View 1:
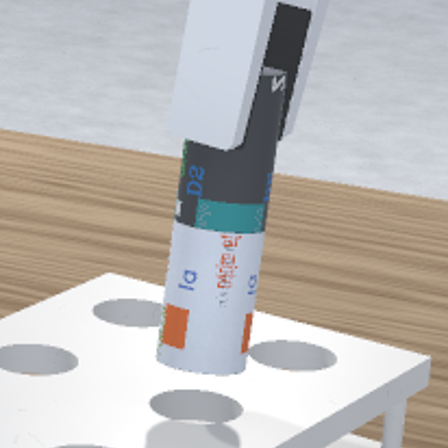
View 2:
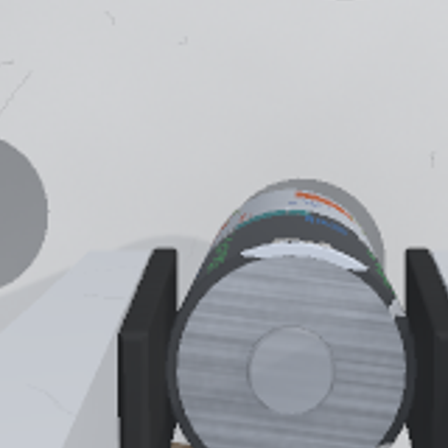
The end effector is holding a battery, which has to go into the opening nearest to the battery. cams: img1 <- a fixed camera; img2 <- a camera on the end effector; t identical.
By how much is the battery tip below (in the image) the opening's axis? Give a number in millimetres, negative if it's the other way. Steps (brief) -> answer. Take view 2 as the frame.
Tip at [291, 272], opening at [302, 261]
Gap along the axis ≈ 10.6 mm
Pushed straight in, it lands at [302, 262]
Its miss has a component of 1.3 px down in the image
Scale that way ≈ 7.55 px/mm
Offset = 1.3 / 7.55 = 0.2 mm
Final answer: 0.2
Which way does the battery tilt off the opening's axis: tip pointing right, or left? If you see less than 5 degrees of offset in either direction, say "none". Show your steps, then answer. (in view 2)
Tip at [291, 272]
50 mm back along its center line: [291, 332]
If it were straight, that would be at [215, 334]
The difference has a component of 74.9 px right
At about 10.37 px/mm, that's 74.9 / 10.37 = 7.2 mm
Its rear end leans asin(7.2 / 50) = 8° that way, so its tip points left
Final answer: Left
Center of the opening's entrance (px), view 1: [196, 406]
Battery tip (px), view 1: [200, 364]
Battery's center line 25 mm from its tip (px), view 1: [214, 260]
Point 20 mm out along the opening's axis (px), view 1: [202, 326]
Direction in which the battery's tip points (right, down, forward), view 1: [-0.10, 0.97, 0.24]
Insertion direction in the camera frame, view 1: [-0.04, 0.93, 0.36]
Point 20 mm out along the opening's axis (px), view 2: [279, 280]
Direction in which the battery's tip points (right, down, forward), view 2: [0.00, 0.00, 1.00]
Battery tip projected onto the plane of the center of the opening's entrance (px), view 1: [196, 406]
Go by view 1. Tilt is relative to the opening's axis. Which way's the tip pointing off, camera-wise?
Toward the camera.
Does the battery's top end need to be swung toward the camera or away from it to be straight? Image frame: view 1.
The top end needs to be swung toward the camera.
